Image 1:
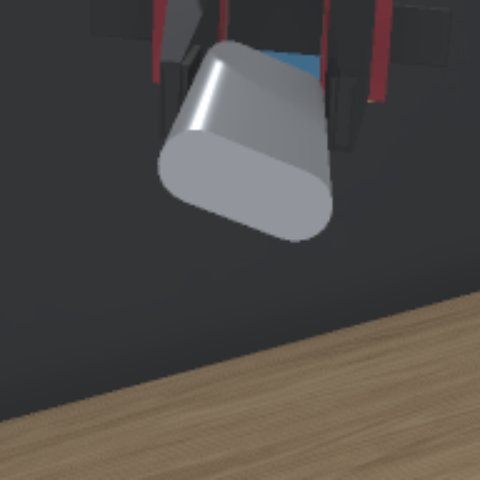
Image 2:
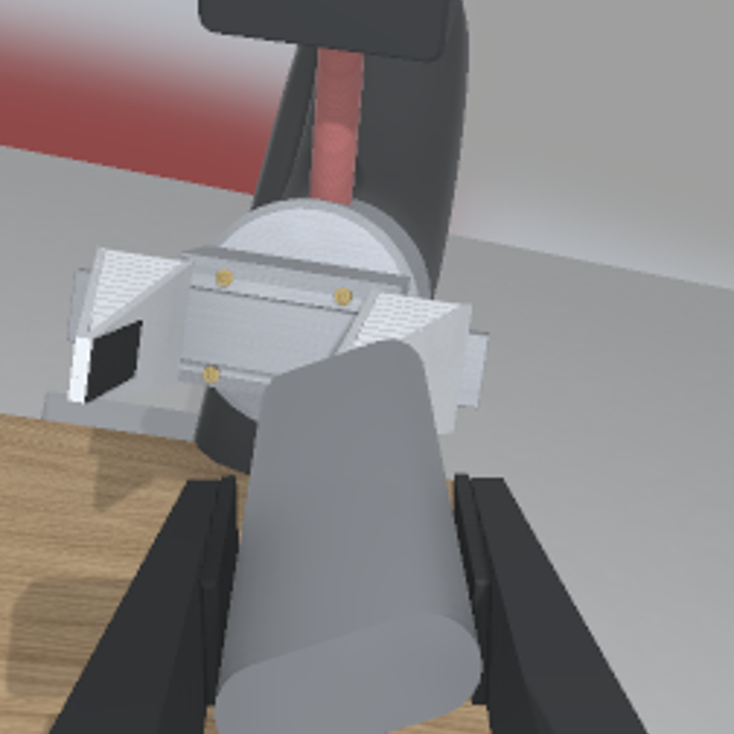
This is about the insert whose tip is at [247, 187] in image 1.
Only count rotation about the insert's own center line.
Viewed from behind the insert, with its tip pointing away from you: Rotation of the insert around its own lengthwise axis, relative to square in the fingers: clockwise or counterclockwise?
Counterclockwise
